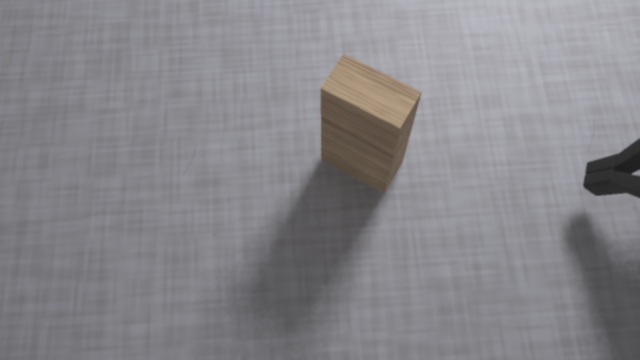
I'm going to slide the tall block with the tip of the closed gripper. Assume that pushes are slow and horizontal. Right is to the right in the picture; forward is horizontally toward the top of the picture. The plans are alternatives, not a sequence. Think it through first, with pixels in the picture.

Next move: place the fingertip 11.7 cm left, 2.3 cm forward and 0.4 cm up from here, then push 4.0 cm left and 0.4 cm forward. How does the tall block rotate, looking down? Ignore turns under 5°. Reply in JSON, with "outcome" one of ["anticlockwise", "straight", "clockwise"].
Center of mass: (365, 129)
Path: (438, 150) to (387, 146)
The line of the push goes through the center of mass.
That leaves almost no lever to turn it.
Answer: {"outcome": "straight"}

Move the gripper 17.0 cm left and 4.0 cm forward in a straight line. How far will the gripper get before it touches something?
Path of the gripper's tip: (592, 179) to (370, 132)
Height above the table: 2.9 cm to 2.9 cm
After 13.7 cm, a finger hits the tall block at (406, 144).
Answer: About 13.7 cm

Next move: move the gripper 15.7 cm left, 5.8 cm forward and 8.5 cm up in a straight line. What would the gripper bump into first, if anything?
Path of the gripper's tip: (592, 179) to (396, 54)
Height above the table: 2.9 cm to 11.4 cm
Nothing is in the way.
Answer: Nothing
